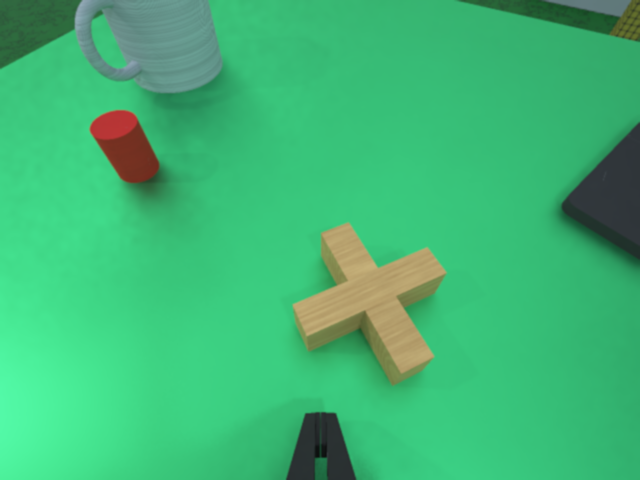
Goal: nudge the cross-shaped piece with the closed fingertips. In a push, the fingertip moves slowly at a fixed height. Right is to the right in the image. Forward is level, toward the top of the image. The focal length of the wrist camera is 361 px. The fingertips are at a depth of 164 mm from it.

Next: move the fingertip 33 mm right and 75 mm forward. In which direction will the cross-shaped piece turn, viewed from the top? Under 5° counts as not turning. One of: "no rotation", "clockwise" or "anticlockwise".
no rotation
